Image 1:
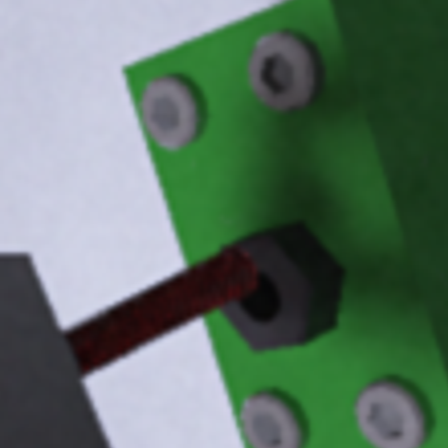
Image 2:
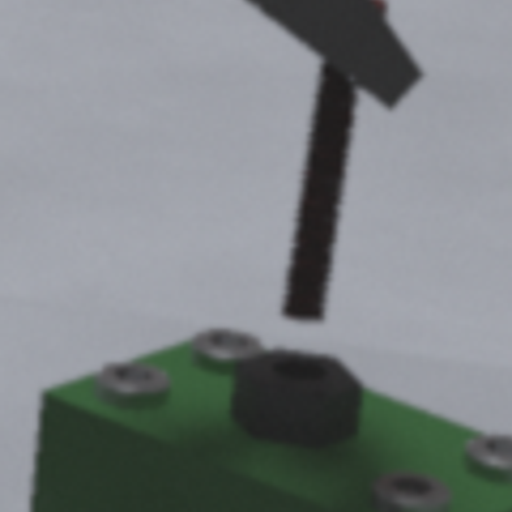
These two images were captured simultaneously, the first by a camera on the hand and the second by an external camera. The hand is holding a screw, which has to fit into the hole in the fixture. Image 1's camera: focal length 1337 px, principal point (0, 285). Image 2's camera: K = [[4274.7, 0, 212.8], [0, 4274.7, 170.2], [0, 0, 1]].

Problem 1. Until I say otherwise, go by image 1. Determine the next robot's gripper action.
Tilt the screw's rear end 3° toward the top of the picture and 10° to the near side, pivoting on its tip. Move the screw 2.7 mm toward the bottom of the picture and 6.5 mm to the far side. Then guide it straight in.
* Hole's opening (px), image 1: (258, 296)
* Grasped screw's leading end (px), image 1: (241, 268)
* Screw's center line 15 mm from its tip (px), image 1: (92, 344)
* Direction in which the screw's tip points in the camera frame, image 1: [0.81, -0.38, 0.46]
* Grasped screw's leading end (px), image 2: (302, 318)
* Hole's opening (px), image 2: (299, 369)
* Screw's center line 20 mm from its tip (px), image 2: (338, 82)
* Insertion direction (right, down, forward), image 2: [-0.10, 0.94, 0.32]
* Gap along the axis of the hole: 7.3 mm
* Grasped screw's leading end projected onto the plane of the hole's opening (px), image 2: (292, 399)
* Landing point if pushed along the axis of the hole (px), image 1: (297, 243)

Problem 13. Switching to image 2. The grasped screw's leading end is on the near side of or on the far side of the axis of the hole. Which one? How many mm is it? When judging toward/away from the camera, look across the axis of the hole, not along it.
Near side, 7.0 mm
